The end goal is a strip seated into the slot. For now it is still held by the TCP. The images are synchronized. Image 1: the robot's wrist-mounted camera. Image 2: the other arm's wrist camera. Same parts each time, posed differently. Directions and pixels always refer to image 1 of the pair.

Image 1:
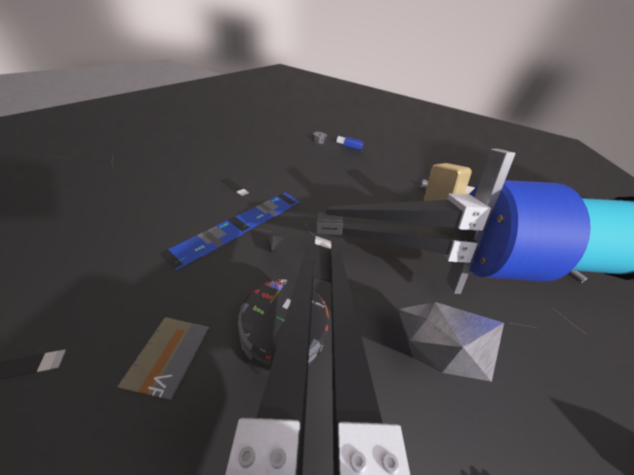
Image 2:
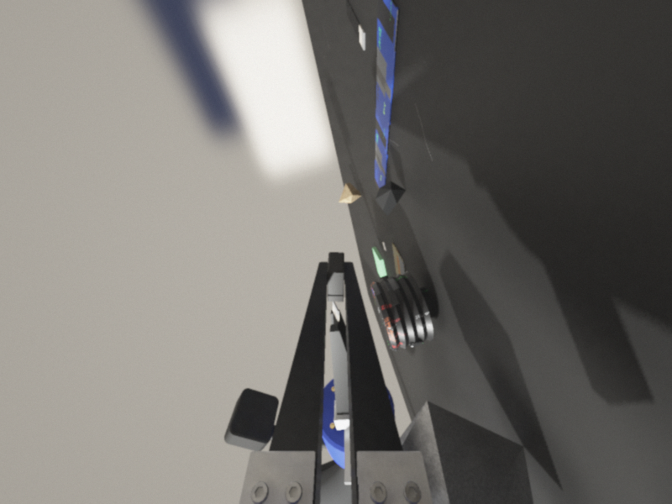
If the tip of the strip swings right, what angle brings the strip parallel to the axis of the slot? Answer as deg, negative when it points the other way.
2
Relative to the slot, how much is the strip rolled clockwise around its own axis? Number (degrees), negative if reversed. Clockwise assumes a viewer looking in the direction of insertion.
21
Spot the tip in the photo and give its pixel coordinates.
[323, 239]
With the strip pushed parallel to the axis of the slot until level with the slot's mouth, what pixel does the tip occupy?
[323, 228]
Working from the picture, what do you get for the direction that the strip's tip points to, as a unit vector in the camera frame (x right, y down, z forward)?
[0.03, -0.47, 0.88]

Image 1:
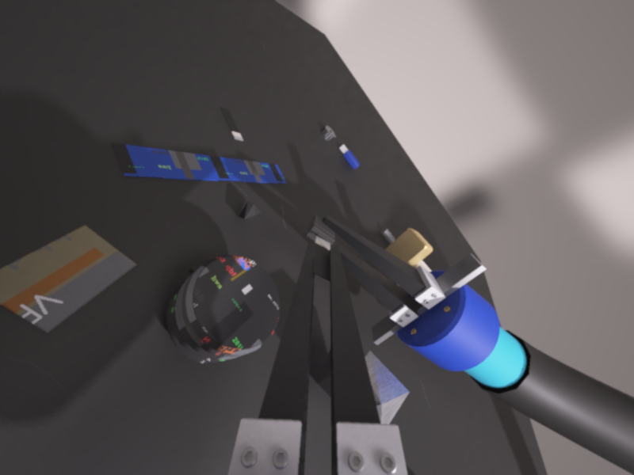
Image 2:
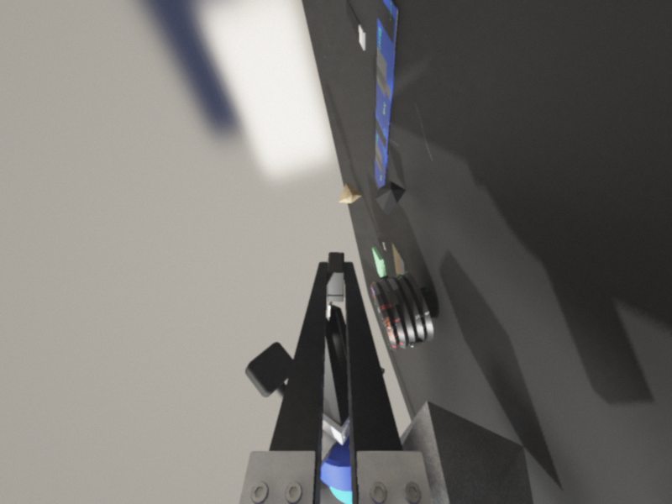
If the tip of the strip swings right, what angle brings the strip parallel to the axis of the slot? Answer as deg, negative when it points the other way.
1
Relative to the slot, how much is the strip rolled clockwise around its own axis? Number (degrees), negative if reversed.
-8
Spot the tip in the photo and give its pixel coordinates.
[322, 240]
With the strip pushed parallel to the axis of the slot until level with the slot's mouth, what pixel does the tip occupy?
[323, 234]
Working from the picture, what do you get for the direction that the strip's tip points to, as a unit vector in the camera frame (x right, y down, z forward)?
[0.04, -0.42, 0.90]

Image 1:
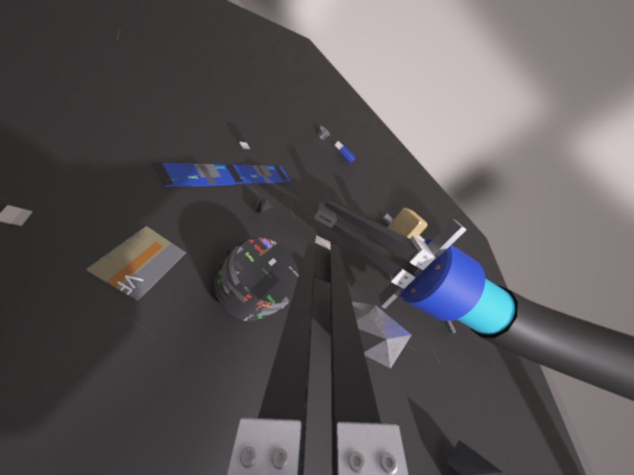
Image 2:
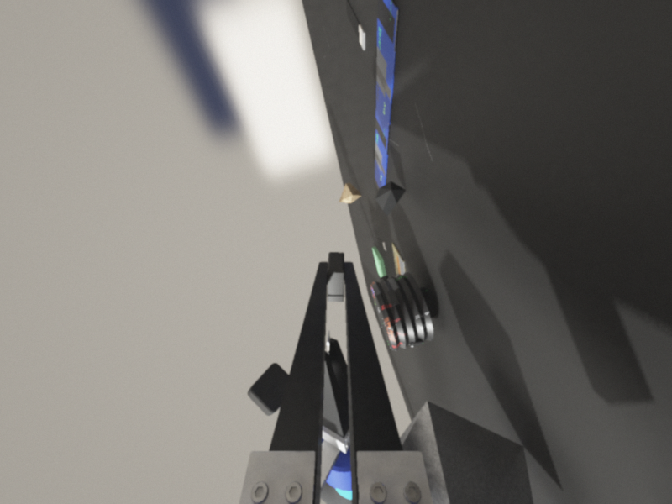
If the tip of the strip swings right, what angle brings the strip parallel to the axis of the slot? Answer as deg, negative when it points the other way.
0
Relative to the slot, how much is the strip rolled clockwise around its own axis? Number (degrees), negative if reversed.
-2
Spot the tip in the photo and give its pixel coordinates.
[322, 239]
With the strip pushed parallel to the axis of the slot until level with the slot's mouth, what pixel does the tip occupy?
[323, 211]
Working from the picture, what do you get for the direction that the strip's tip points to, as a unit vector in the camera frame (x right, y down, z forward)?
[0.03, -0.47, 0.88]

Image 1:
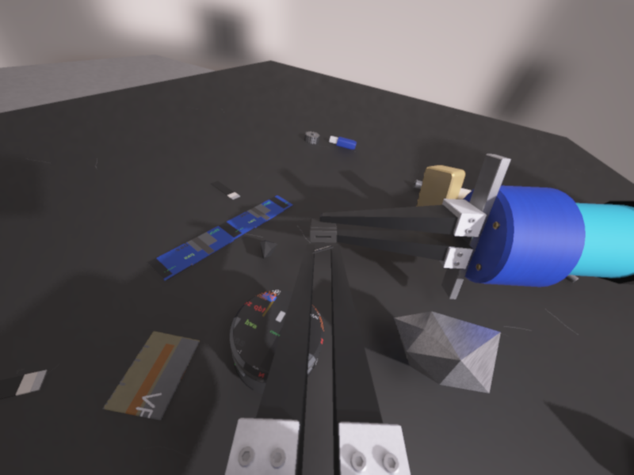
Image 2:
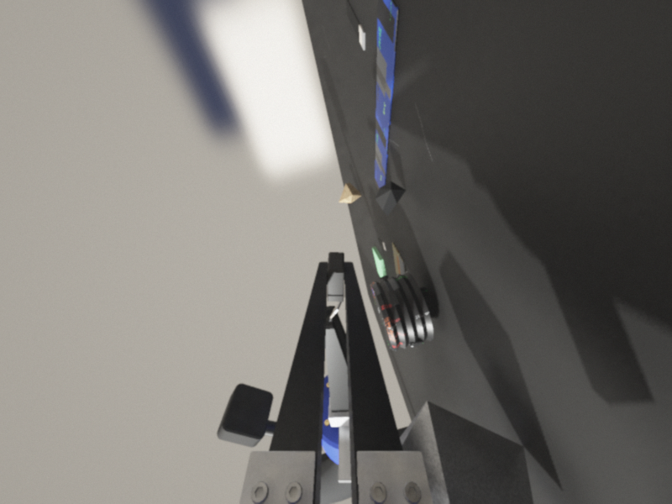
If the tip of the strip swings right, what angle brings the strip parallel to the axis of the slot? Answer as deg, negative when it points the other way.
0
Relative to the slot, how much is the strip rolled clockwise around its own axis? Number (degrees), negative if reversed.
-18
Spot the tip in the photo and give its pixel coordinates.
[322, 248]
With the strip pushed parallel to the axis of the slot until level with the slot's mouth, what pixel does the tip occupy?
[323, 240]
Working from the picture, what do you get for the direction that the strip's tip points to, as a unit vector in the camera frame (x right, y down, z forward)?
[0.02, 0.03, 1.00]

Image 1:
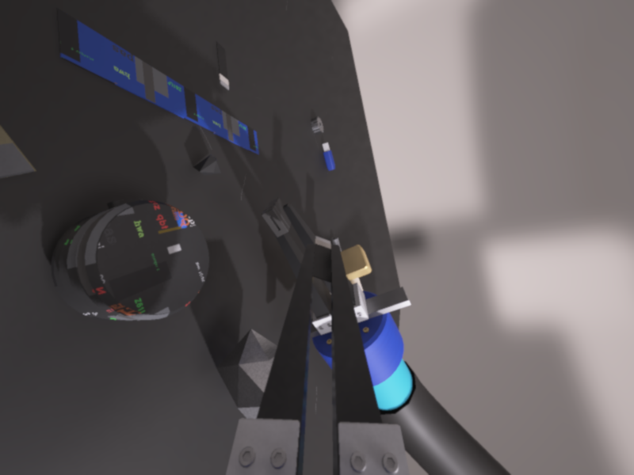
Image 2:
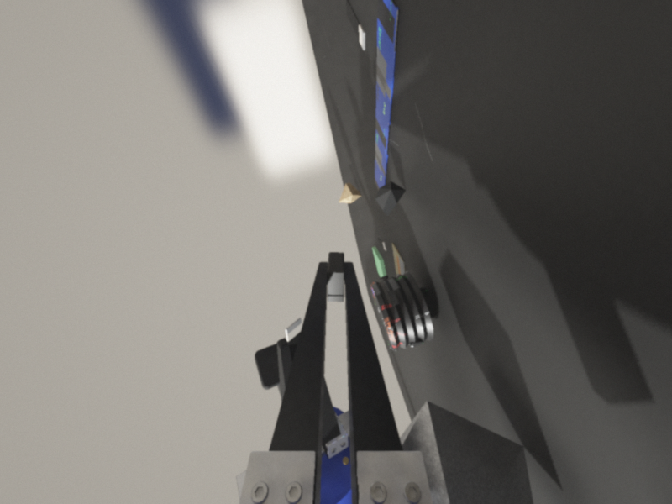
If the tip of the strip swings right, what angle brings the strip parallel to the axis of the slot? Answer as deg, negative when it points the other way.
0
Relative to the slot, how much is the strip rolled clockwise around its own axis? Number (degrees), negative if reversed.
-39
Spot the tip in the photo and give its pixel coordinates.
[322, 239]
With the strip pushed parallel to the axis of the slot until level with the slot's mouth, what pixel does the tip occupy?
[323, 238]
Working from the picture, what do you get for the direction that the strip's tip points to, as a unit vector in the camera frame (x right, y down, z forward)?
[0.03, -0.47, 0.88]
